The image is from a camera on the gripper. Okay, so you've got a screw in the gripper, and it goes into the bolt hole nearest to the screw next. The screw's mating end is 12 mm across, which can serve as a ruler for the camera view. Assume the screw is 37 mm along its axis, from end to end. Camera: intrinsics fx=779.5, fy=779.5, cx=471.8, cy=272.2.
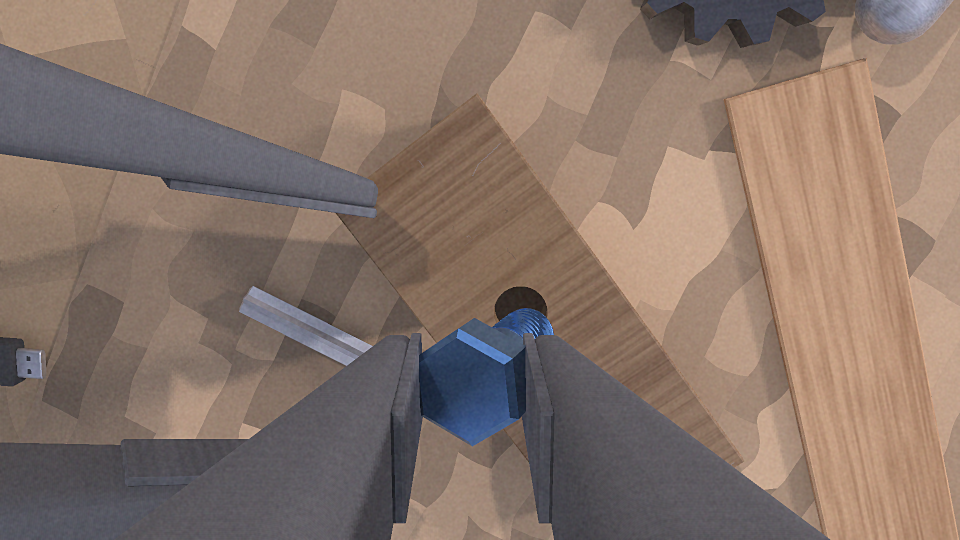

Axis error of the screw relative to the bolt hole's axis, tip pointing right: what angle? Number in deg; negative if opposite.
18
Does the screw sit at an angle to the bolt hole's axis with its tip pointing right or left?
Right
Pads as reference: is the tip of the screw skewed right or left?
Right
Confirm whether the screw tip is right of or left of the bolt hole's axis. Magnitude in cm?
Right, 0.19 cm
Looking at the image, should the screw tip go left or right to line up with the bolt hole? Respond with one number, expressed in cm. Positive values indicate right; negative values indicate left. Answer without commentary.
-0.19
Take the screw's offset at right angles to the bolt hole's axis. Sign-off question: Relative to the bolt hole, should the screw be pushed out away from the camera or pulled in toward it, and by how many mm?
In toward the camera, 1.4 mm
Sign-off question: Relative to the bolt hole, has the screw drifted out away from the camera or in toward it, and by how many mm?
Out away from the camera, 1.4 mm
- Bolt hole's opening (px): [520, 312]
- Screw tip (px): [528, 333]
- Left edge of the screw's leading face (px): [503, 330]
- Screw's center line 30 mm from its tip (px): [478, 377]
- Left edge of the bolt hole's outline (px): [493, 311]
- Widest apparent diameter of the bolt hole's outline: 54 px
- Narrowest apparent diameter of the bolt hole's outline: 51 px
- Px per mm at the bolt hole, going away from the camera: 4.2
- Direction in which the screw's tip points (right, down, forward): [0.37, -0.19, 0.91]
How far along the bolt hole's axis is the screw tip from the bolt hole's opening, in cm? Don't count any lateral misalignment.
Unclear from nearly end-on: about 0.00 to 1.80 cm. A side view would settle it.
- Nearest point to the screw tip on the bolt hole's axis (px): [520, 327]
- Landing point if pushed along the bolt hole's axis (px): [528, 318]
